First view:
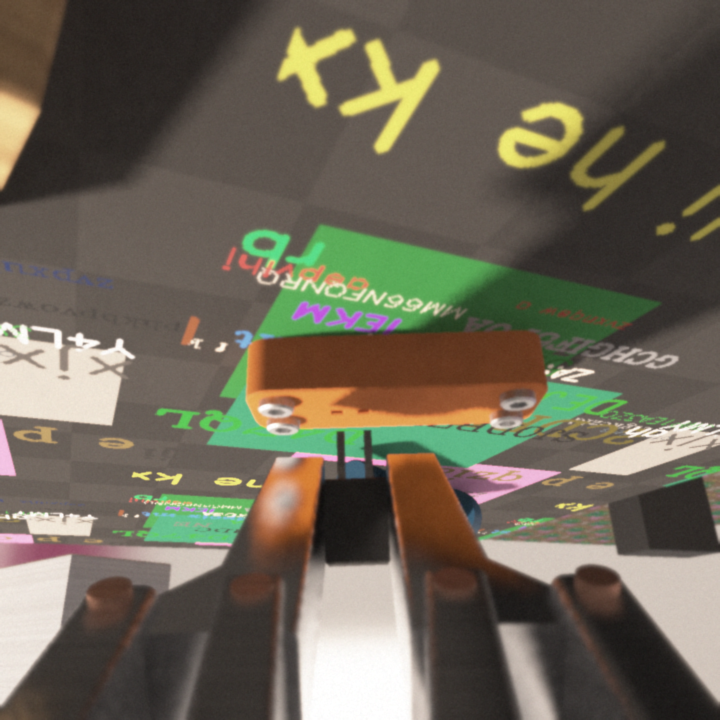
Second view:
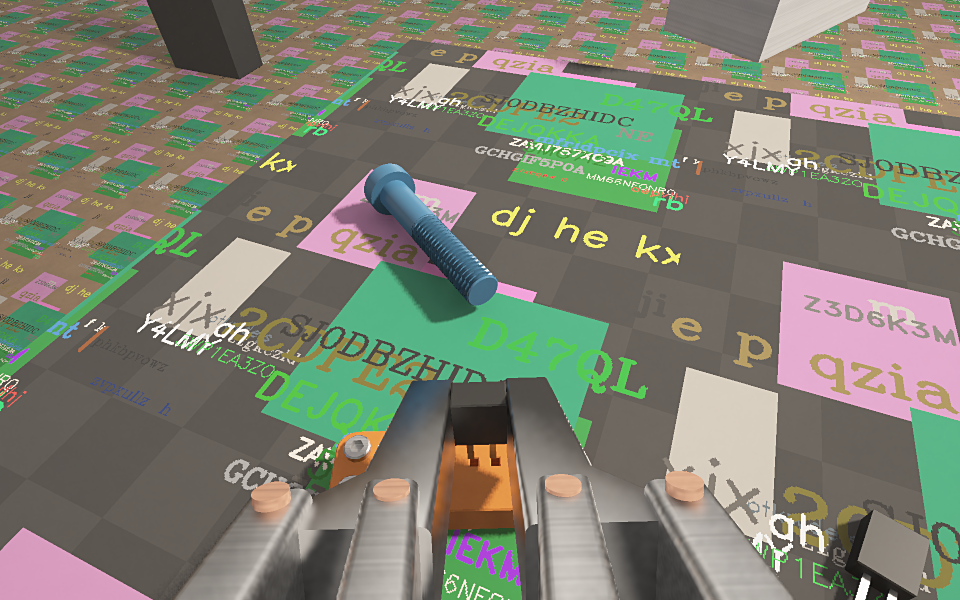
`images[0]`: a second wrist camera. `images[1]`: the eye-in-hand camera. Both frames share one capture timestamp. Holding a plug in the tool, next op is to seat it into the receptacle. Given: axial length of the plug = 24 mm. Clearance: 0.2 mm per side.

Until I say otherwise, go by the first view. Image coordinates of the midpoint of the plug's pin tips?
(353, 431)

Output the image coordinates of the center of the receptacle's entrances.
(350, 412)

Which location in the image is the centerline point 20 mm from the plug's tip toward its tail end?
(357, 540)

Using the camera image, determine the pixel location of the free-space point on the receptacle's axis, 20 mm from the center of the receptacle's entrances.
(353, 517)

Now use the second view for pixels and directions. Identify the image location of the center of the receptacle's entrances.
(484, 461)

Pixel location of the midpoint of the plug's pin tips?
(482, 455)

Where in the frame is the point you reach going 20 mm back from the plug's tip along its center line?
(479, 405)

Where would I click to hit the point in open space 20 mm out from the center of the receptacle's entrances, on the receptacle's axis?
(482, 416)

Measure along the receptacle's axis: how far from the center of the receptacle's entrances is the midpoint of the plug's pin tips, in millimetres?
4.1 mm

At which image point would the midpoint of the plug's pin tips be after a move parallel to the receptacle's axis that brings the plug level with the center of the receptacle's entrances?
(482, 464)

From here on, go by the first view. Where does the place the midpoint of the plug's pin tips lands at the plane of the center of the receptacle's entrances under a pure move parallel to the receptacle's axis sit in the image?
(353, 411)

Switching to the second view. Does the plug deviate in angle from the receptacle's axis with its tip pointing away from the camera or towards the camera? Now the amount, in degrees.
Towards, 3°

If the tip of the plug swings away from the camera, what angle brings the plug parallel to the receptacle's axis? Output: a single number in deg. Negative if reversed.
3

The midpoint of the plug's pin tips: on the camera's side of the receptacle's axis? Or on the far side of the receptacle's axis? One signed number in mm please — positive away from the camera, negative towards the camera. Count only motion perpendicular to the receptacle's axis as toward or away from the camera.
-0.6

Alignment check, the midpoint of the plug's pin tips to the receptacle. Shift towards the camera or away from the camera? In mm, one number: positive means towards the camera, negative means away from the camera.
-0.6
